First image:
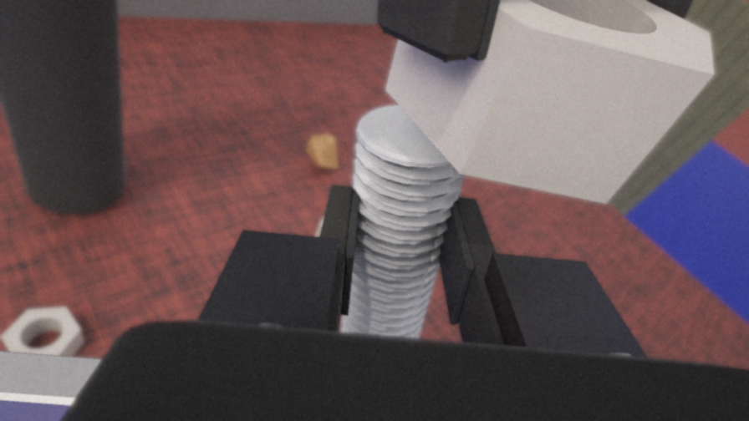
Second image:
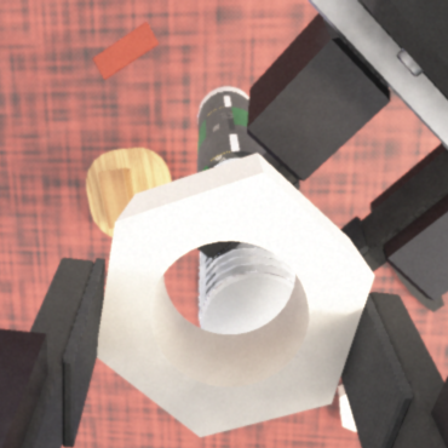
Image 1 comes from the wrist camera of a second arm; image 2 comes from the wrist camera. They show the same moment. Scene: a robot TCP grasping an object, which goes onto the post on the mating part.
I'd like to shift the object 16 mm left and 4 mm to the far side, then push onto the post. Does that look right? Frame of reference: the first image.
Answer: No. Tilt the object's back end 8 deg left and 3 deg to the far side, pivoting on its leading end. Then make that move, and slide it straight on.
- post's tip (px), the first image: [415, 129]
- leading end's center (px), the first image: [508, 119]
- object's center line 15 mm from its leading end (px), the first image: [552, 33]
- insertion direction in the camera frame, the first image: [-0.10, 0.76, 0.64]
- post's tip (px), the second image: [255, 324]
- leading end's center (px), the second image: [229, 274]
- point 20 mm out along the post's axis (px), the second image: [264, 382]
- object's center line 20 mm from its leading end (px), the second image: [229, 316]
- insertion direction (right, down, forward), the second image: [0.02, -0.51, 0.86]
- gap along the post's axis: 8 mm
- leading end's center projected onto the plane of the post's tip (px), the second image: [227, 256]
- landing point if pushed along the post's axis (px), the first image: [496, 156]
